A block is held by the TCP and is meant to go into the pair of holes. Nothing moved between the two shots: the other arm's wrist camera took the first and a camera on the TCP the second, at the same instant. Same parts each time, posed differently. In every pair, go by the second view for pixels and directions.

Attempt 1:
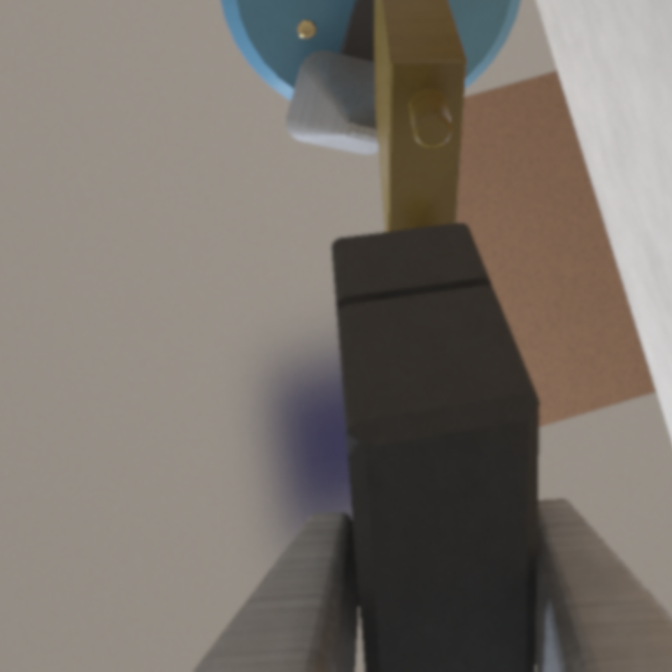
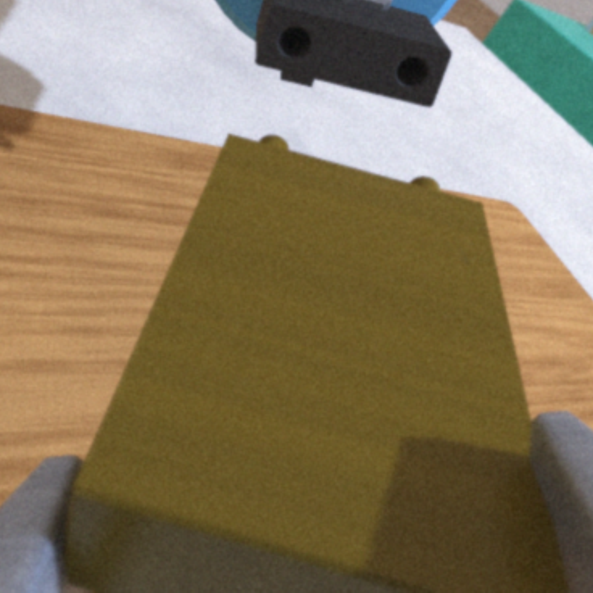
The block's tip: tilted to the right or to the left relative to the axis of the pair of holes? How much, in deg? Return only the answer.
right, 9°

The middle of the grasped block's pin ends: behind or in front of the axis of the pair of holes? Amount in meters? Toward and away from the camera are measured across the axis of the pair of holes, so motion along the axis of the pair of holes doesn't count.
behind, 0.0051 m

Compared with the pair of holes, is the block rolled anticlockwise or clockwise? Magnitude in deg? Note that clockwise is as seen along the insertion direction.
anticlockwise, 2°

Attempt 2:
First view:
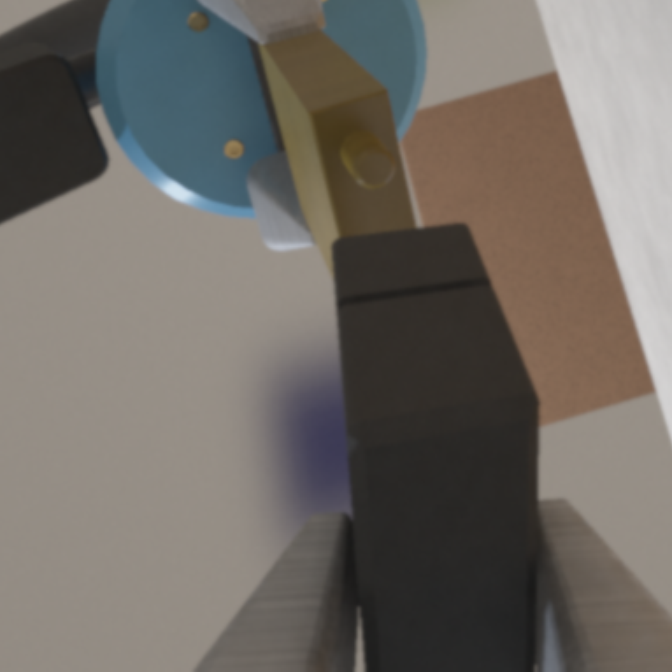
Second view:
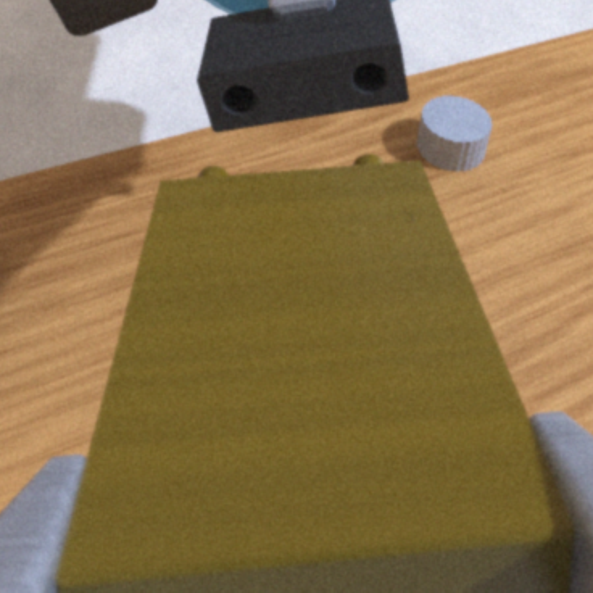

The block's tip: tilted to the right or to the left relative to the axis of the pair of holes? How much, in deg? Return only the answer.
left, 3°

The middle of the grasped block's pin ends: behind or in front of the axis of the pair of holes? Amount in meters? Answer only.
behind, 0.0018 m

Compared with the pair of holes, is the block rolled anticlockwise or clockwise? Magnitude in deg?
clockwise, 8°

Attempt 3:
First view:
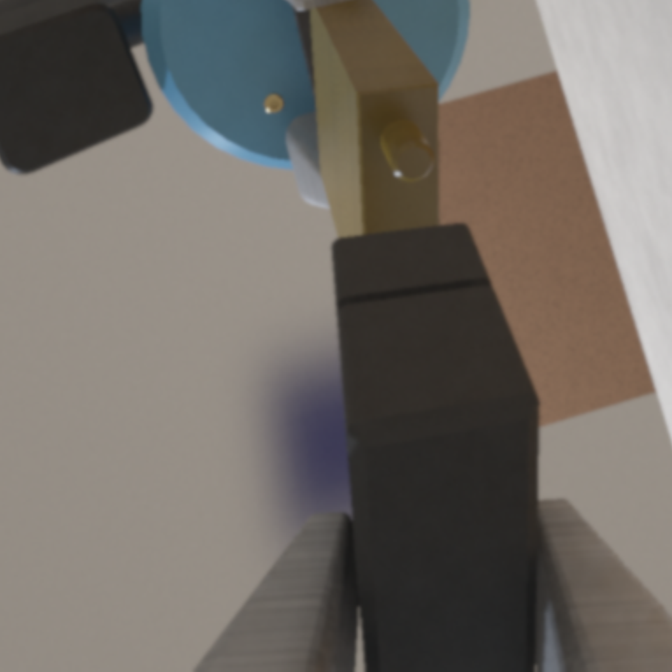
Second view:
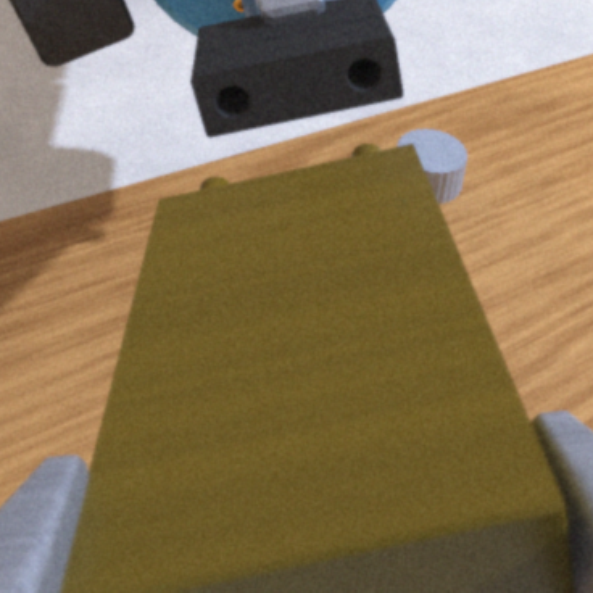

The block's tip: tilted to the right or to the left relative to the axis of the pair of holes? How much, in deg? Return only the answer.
right, 1°

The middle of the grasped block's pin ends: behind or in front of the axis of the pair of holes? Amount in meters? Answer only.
behind, 0.0042 m

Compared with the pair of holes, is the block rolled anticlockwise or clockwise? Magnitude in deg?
anticlockwise, 1°
